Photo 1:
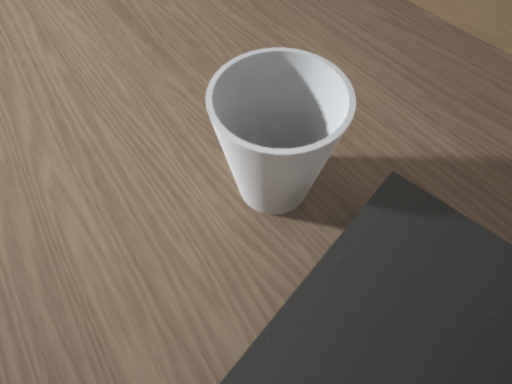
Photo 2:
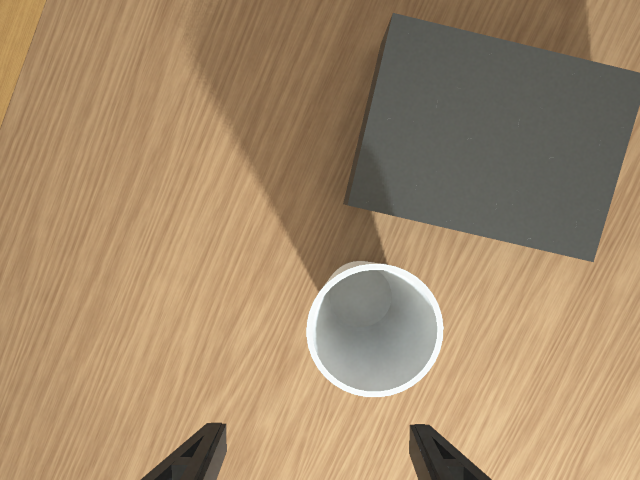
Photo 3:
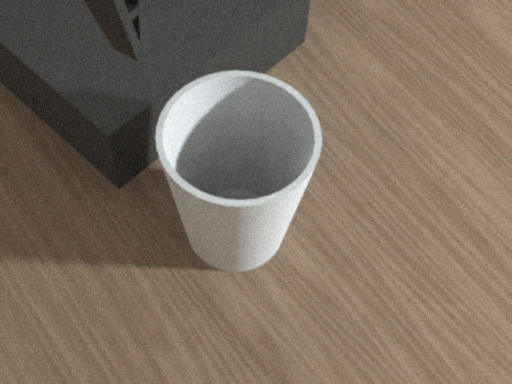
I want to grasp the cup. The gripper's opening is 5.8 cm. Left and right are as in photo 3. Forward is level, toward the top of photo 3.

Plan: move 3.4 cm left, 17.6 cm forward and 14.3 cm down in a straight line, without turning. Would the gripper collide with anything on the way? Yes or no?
No
